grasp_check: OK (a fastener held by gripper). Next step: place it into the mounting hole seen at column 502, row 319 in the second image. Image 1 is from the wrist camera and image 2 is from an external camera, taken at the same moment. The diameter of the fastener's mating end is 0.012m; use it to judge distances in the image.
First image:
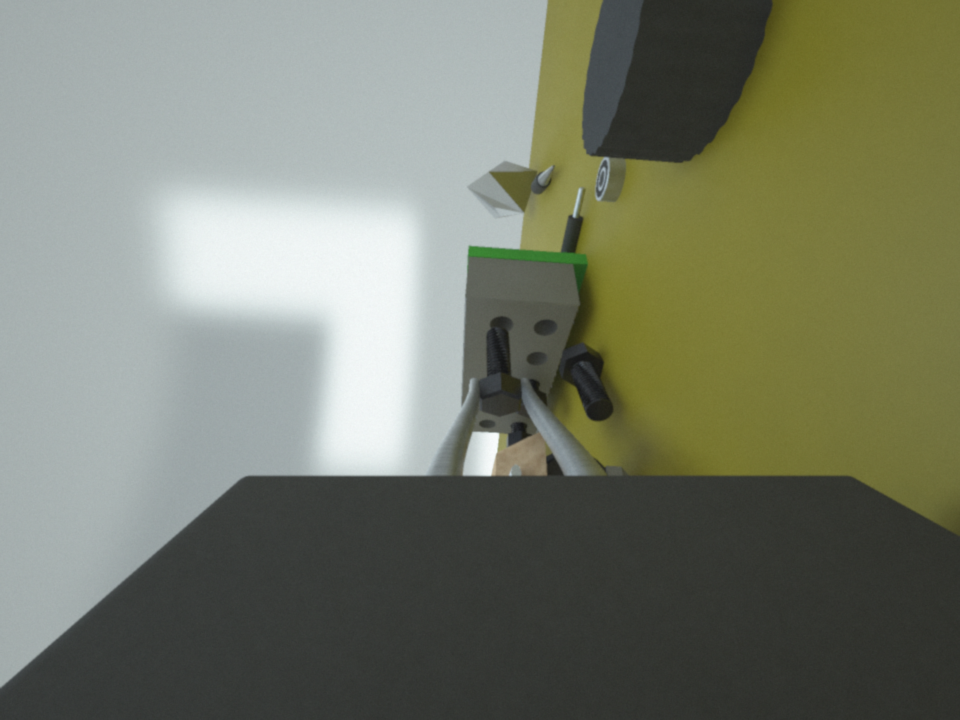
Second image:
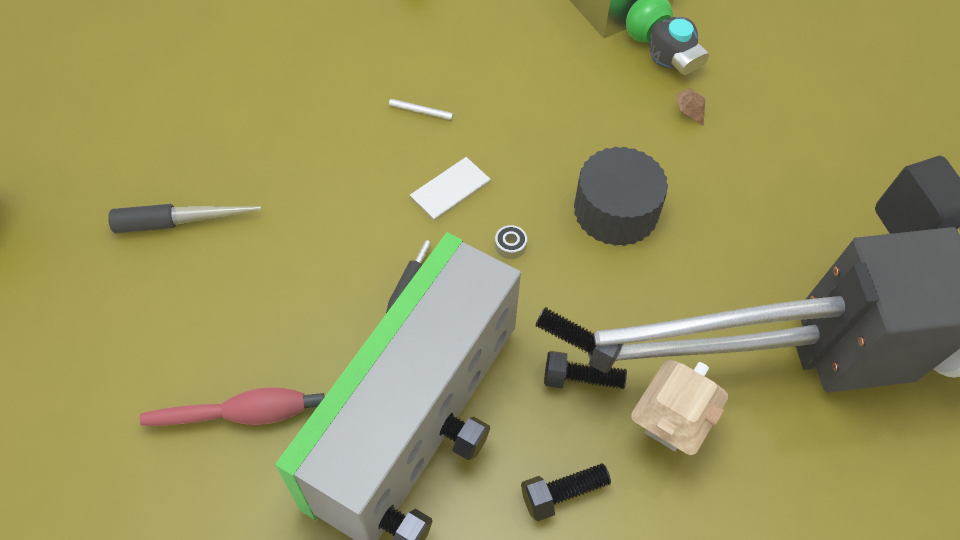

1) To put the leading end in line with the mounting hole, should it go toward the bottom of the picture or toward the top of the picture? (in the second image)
Down
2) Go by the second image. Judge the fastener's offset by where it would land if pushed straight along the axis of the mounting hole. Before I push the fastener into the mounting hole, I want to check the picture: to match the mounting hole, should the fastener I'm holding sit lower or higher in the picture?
lower
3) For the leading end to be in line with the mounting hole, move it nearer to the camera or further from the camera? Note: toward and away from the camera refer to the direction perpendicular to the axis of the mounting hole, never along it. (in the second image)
Nearer
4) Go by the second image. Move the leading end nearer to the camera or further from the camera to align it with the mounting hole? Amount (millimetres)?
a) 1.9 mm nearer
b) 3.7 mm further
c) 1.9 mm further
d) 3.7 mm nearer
a
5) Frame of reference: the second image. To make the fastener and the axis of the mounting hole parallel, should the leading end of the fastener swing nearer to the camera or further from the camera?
Further
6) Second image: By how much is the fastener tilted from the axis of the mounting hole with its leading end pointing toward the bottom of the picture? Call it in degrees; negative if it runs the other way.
-1
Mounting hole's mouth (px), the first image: (501, 324)
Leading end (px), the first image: (497, 334)
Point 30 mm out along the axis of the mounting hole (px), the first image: (501, 366)
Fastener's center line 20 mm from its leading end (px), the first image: (498, 364)
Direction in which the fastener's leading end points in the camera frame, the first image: [0.00, -0.77, 0.64]
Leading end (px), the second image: (540, 316)
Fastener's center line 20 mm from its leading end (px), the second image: (574, 334)
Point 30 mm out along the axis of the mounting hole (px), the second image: (553, 346)
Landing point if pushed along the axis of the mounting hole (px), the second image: (511, 301)
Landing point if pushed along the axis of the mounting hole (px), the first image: (497, 311)
